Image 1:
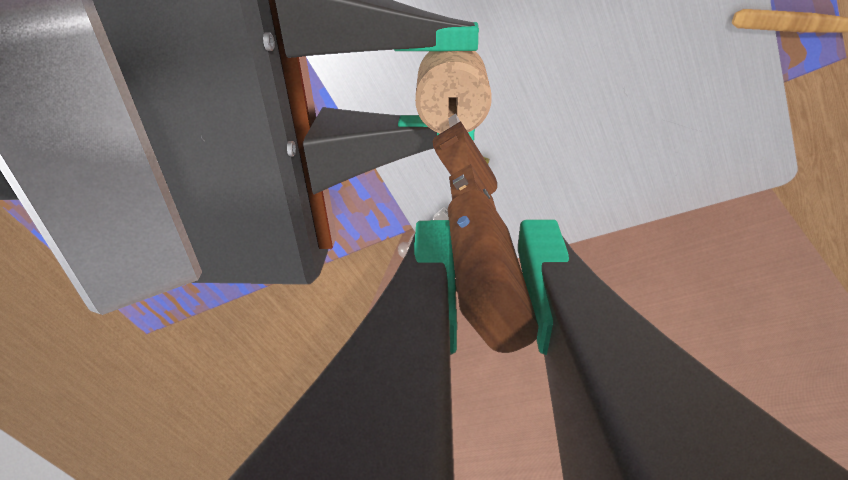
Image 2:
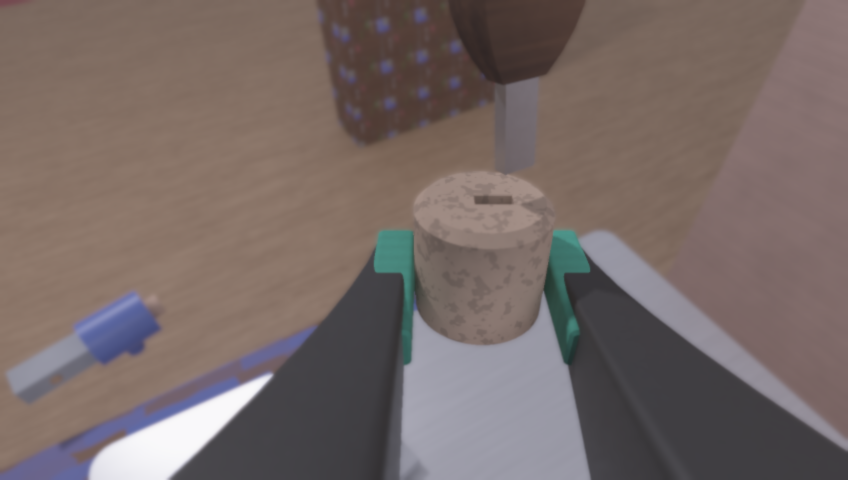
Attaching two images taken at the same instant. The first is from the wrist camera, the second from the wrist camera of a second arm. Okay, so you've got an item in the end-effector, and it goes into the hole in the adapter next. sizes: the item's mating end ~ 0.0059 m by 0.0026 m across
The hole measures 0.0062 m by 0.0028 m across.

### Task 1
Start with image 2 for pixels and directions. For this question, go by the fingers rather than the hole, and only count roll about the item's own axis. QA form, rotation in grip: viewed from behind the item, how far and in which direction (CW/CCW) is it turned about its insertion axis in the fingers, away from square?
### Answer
32° CCW
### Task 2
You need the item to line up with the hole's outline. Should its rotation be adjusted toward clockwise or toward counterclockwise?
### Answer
It should be adjusted toward clockwise.
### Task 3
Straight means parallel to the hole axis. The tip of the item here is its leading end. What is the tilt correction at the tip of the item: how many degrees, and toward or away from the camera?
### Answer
2° away from the camera
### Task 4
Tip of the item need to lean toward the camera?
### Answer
No
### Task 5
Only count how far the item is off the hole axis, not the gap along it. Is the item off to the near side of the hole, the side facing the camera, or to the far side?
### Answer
far
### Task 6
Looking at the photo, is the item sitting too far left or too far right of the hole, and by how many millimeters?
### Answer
Too far right, 2.7 mm
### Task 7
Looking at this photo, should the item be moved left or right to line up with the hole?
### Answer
It should be moved left.
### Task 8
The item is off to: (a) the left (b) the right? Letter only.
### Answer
b
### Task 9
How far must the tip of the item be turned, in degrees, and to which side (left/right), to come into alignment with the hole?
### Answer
4 degrees, left
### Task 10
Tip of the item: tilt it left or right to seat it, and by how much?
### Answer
Left by 4°
